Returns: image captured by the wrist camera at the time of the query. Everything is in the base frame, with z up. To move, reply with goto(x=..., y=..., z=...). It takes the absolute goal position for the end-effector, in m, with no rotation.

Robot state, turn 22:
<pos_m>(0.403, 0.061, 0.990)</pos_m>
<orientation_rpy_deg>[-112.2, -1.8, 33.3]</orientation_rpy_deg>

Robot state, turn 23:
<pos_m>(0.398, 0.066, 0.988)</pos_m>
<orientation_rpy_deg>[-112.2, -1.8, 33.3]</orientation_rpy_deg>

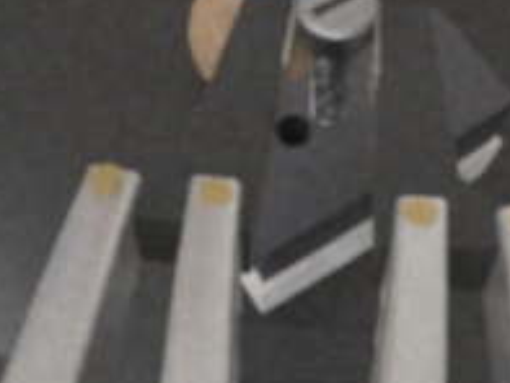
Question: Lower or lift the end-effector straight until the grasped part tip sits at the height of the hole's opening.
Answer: goto(x=0.398, y=0.066, z=0.972)

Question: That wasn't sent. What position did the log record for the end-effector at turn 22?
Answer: (0.403, 0.061, 0.990)
